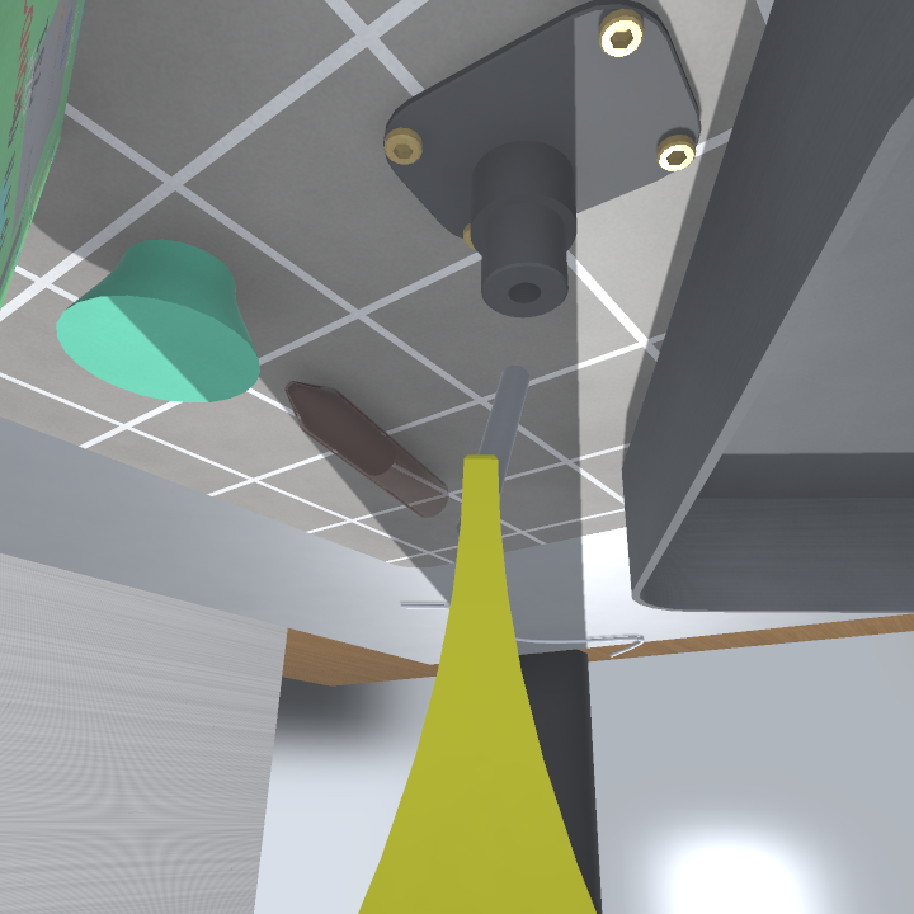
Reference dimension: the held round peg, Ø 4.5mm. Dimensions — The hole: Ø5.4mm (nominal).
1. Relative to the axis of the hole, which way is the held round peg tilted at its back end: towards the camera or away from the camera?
towards
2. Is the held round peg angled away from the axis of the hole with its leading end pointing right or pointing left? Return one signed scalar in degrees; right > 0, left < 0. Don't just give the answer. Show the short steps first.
Leading end at (515, 376)
10 mm back along its center line: (504, 419)
If it were straight, that would be at (516, 433)
The difference has a component of 12.0 px left
At about 6.74 px/mm, that's 12.0 / 6.74 = 1.8 mm
Its back end leans asin(1.8 / 10) = 10° that way, so its leading end points right
Final answer: +10
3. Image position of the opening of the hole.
(524, 293)
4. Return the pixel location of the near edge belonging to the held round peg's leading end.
(516, 365)
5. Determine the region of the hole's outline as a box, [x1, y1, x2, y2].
[508, 282, 541, 303]
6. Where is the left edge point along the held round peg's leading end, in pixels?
(501, 375)
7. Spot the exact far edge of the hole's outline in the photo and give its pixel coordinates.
(524, 303)
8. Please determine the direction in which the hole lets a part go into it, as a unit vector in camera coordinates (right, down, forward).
[0.02, -0.90, 0.43]
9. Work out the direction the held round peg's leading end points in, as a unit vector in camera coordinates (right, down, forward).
[0.23, -0.70, 0.68]
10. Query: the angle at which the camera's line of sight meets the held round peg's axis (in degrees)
40°
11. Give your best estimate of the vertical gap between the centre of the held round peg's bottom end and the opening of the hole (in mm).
16.2 mm
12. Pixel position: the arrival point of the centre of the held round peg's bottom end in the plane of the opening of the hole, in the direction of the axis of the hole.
(514, 292)
